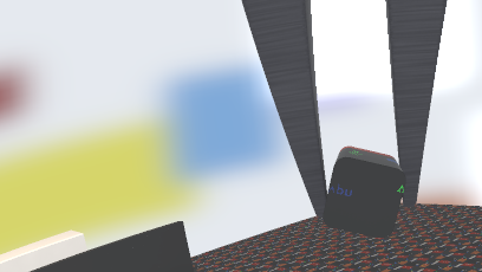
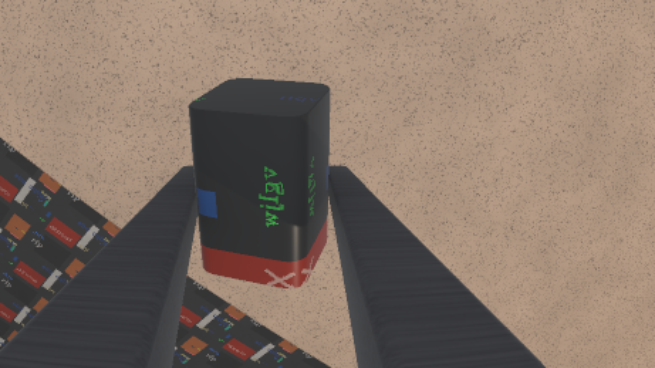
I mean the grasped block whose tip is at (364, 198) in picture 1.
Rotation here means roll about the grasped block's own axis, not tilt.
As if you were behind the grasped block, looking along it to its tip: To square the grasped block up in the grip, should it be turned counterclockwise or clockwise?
Clockwise
